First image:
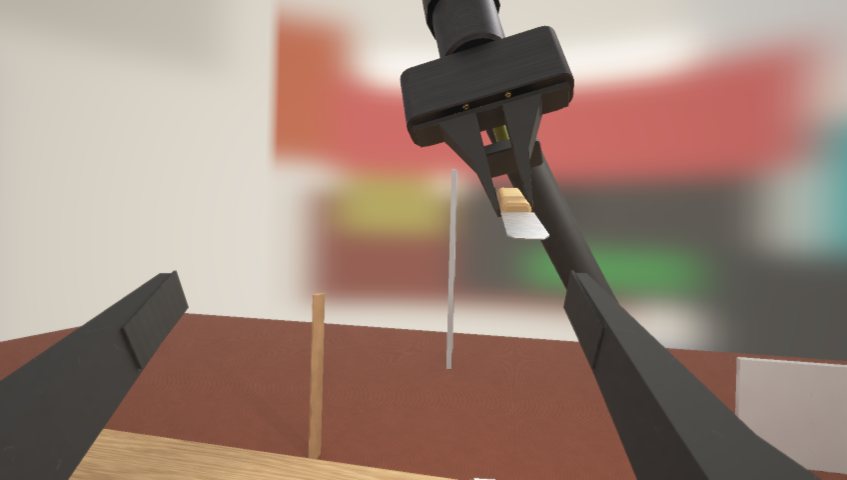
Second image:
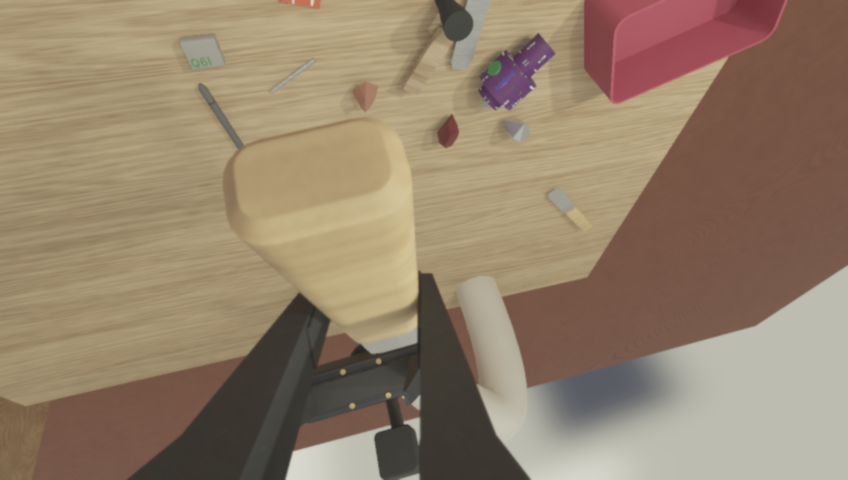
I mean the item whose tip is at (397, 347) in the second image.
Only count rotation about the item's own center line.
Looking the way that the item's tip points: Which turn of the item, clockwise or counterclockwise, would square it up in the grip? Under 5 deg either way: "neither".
clockwise
